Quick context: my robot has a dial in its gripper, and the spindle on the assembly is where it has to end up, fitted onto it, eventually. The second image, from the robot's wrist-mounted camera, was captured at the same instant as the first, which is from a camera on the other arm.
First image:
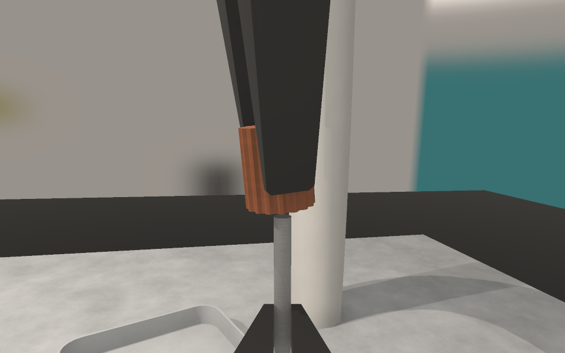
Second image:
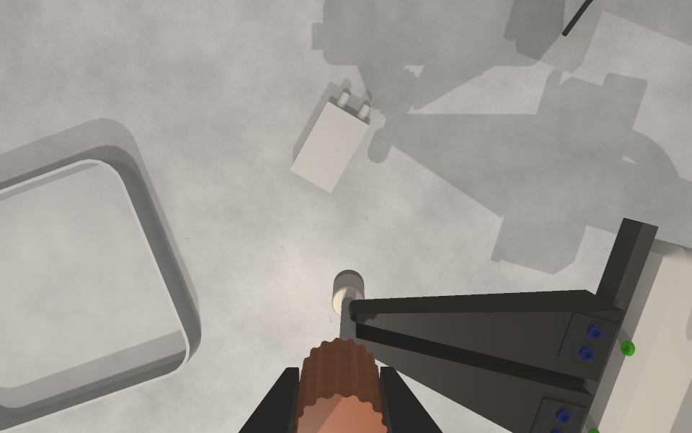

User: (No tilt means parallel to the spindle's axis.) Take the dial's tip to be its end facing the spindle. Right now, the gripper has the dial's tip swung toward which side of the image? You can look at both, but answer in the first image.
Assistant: Right
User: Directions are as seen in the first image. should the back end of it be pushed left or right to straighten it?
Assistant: right
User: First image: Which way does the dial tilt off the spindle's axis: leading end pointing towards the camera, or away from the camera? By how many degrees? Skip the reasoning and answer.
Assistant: 2.8° away
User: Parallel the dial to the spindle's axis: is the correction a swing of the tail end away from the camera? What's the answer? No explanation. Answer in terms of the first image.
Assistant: Yes
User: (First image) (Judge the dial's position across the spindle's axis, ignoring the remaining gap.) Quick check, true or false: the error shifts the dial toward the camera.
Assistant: False
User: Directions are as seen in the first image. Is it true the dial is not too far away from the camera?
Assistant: No
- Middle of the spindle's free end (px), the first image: (282, 216)
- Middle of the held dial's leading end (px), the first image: (280, 204)
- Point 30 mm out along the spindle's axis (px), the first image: (282, 114)
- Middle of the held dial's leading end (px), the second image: (339, 372)
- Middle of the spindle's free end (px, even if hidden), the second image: (347, 366)
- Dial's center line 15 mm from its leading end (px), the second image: (340, 409)
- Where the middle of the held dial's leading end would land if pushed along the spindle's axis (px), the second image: (340, 366)
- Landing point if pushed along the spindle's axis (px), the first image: (280, 214)
